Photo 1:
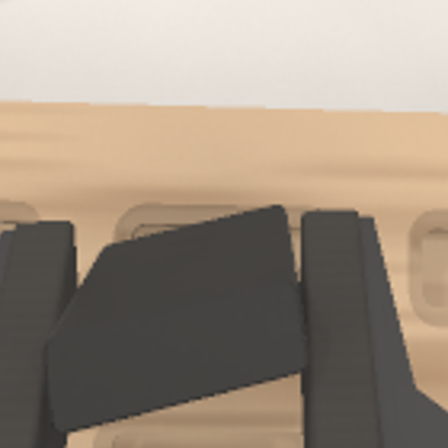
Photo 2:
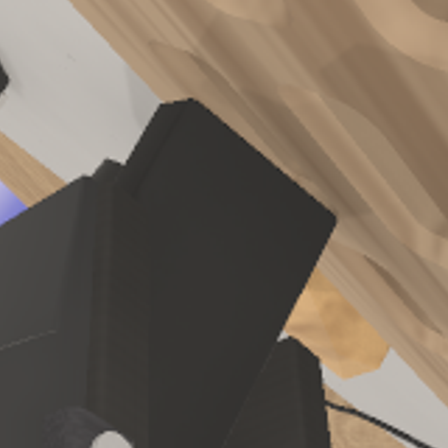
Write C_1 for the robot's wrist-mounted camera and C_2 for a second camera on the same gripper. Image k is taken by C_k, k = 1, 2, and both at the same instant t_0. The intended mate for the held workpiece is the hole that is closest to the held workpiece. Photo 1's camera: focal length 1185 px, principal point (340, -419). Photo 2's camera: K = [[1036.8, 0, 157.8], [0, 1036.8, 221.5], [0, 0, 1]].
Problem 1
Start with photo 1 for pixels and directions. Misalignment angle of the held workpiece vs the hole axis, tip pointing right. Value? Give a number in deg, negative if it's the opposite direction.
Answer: +1
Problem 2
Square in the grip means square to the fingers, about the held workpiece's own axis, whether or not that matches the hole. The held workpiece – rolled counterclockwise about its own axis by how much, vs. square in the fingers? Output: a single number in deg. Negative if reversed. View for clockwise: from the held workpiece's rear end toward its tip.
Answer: +10
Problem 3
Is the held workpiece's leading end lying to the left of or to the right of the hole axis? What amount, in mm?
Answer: left, 3 mm
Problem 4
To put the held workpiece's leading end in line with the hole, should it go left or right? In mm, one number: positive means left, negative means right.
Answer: -3
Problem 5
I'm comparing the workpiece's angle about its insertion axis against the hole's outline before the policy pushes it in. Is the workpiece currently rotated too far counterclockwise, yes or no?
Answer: Yes.
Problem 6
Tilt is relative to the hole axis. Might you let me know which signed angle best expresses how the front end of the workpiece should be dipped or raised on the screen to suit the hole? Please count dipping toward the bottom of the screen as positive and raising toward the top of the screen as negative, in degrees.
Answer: +13°
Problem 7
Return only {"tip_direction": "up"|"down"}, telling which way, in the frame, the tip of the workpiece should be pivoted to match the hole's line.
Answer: {"tip_direction": "down"}
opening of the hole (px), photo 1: (226, 263)
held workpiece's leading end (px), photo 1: (197, 258)
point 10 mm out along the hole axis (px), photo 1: (227, 259)
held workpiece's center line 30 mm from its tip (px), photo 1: (183, 325)
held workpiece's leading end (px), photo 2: (251, 162)
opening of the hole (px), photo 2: (246, 132)
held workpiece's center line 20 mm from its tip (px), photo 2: (160, 328)
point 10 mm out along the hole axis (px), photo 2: (185, 208)
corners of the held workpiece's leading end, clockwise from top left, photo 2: (156, 102), (194, 94), (343, 220), (300, 220)
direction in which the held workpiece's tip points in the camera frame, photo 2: [0.47, -0.84, 0.27]
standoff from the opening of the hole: 2 mm
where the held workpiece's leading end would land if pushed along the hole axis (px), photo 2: (260, 150)
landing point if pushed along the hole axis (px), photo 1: (197, 258)
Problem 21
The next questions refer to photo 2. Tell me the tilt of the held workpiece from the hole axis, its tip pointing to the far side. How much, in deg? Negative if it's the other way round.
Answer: +9
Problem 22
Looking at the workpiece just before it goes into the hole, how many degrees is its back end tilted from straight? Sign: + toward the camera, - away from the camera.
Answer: +9°
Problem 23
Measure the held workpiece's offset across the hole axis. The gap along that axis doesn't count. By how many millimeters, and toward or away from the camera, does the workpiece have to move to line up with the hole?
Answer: 2 mm toward the camera.
